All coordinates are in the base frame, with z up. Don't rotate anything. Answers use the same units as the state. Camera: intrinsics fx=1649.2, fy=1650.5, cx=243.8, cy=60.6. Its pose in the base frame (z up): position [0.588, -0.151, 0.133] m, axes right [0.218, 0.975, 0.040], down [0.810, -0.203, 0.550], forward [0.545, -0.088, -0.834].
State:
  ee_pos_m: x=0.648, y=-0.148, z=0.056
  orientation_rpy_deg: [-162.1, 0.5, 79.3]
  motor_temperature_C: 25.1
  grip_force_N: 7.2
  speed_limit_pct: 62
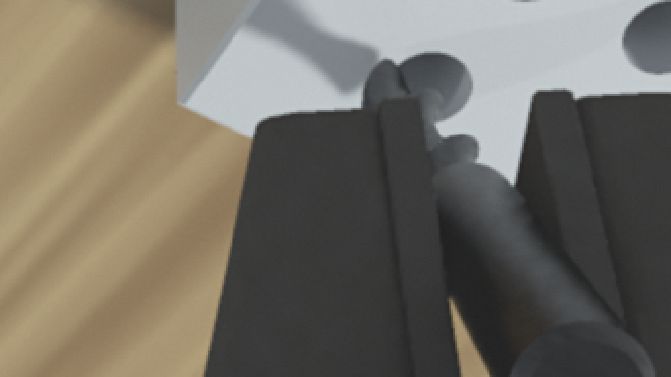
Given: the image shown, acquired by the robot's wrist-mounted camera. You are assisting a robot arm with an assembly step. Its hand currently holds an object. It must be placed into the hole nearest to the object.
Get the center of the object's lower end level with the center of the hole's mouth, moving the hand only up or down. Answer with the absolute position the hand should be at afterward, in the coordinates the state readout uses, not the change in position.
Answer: x=0.648, y=-0.148, z=0.054
